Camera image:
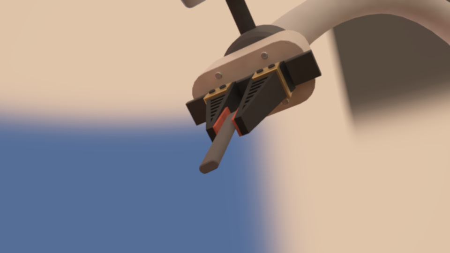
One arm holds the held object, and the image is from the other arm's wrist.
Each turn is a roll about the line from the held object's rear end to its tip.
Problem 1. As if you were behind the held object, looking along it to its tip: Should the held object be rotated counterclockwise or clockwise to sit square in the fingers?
Counterclockwise

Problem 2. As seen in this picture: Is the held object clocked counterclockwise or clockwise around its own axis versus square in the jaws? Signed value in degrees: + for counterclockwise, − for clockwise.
4.8
